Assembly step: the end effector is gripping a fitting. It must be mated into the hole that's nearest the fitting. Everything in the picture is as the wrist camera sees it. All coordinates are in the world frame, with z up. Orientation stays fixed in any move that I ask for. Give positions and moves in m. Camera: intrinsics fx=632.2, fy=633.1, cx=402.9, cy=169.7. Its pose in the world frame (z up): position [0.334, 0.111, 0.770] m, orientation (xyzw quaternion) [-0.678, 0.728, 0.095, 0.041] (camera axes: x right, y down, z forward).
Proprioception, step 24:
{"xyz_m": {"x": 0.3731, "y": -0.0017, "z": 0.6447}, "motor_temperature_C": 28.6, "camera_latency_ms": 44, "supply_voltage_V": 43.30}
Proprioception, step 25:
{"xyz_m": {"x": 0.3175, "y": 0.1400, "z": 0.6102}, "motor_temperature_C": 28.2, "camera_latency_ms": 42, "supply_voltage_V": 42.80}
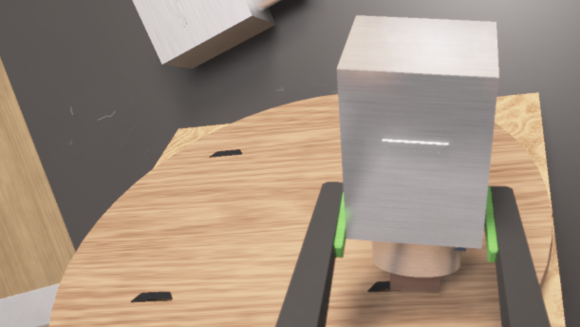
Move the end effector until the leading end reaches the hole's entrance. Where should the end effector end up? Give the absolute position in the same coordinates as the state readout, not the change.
{"x": 0.3167, "y": 0.1479, "z": 0.6048}
